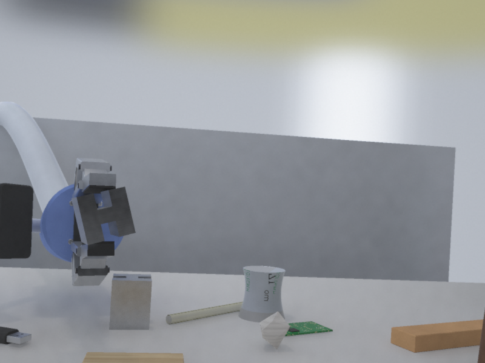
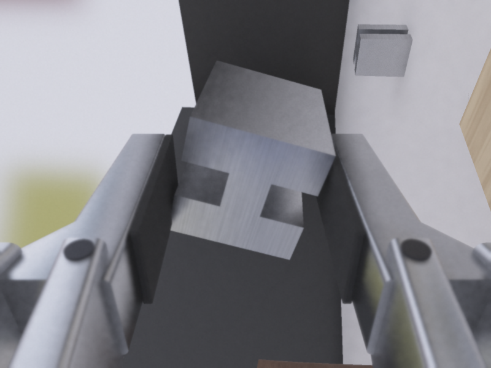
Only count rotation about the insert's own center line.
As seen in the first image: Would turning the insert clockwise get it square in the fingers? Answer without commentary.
Yes
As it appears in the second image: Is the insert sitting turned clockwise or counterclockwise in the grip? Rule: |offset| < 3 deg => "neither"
Clockwise
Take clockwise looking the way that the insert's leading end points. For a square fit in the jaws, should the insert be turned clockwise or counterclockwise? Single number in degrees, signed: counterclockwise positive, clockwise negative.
+14.6
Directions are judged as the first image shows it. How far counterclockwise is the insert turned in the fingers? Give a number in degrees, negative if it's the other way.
+14.6
